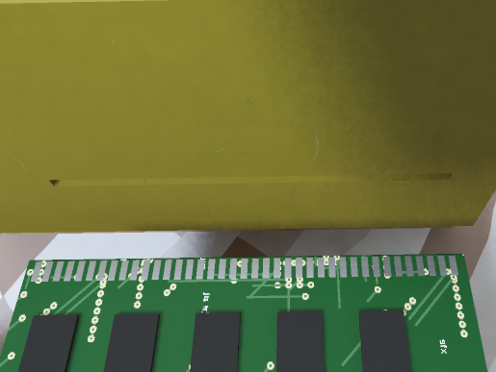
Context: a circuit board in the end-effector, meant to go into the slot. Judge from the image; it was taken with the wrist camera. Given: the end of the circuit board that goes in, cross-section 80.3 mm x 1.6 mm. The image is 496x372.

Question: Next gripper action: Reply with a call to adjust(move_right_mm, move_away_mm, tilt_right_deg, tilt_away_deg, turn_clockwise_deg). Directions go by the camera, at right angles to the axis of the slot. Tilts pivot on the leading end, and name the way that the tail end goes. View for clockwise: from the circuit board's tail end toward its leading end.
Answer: adjust(0.0, -0.2, 0, 0, 0)
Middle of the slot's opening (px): (250, 179)
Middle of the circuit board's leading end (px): (246, 257)
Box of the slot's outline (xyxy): [52, 173, 448, 186]
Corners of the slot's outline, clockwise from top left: (52, 179), (448, 173), (446, 179), (57, 186)
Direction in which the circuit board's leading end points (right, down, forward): [-0.01, -0.79, 0.61]
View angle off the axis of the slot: 63°
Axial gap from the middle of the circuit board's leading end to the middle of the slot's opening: 15.9 mm
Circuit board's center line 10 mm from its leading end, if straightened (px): (243, 315)
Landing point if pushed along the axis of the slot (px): (250, 180)
